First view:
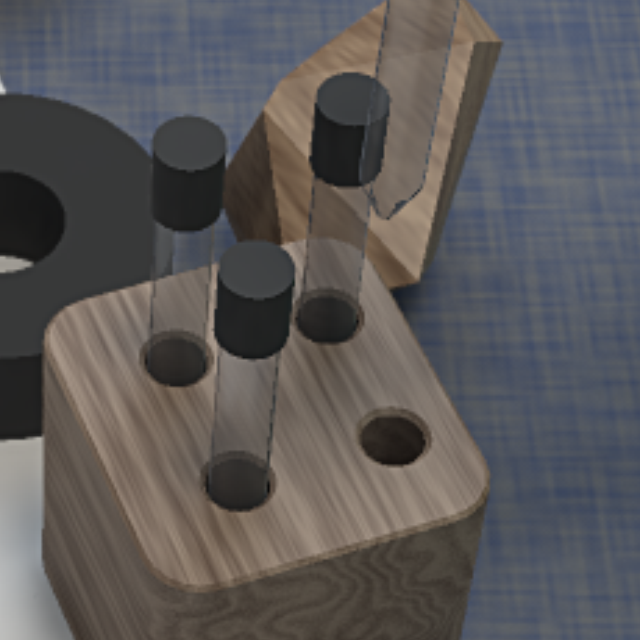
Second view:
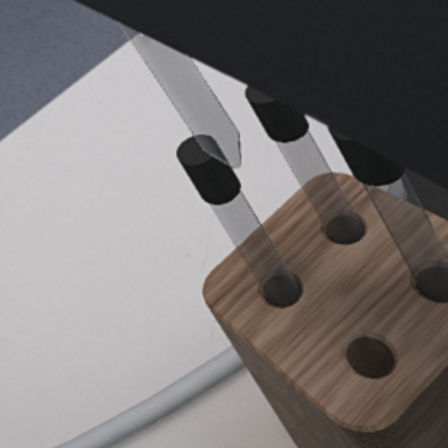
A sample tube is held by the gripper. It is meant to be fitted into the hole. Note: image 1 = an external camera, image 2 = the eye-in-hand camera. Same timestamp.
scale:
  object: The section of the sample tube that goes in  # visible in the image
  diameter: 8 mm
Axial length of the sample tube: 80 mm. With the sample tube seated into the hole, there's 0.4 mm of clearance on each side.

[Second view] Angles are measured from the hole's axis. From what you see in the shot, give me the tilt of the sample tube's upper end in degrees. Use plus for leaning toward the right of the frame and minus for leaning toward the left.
-2°

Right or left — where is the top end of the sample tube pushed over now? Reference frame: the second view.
It is pushed over to the left.

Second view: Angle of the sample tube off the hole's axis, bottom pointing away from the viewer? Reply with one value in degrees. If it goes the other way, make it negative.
1

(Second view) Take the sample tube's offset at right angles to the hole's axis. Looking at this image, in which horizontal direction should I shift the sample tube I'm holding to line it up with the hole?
To the right.

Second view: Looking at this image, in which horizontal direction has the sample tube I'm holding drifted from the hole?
To the left.

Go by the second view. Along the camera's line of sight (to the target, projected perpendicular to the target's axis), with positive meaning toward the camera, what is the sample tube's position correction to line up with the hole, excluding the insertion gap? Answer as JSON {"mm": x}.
{"mm": 5.4}

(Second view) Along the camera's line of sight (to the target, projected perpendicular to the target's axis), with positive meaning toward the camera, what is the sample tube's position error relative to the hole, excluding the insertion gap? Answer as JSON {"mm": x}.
{"mm": -5.4}
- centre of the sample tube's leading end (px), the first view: (384, 213)
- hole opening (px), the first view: (393, 437)
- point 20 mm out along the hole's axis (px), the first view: (407, 345)
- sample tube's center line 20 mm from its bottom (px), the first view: (403, 107)
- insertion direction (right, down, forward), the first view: [0.06, 0.62, 0.78]
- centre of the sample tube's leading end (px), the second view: (236, 164)
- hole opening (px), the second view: (368, 354)
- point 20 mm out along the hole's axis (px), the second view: (327, 285)
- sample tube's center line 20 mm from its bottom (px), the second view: (188, 92)
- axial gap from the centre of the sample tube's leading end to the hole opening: 49.6 mm
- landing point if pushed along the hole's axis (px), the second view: (337, 336)
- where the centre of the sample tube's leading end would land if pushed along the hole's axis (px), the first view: (352, 453)
